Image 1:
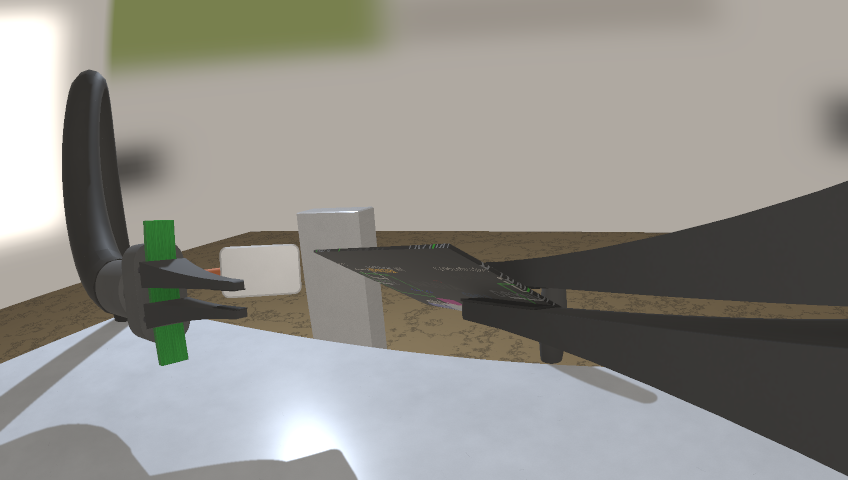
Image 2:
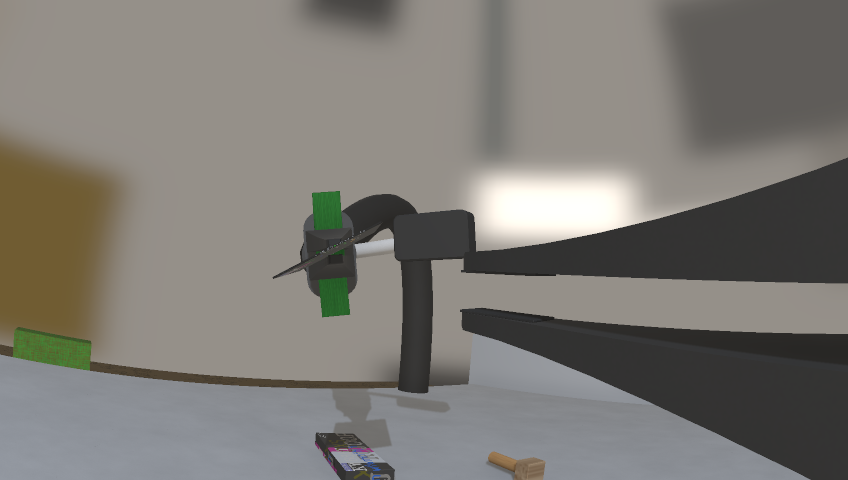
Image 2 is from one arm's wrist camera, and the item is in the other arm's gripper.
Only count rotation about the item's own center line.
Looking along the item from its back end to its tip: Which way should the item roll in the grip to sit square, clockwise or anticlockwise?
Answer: anticlockwise
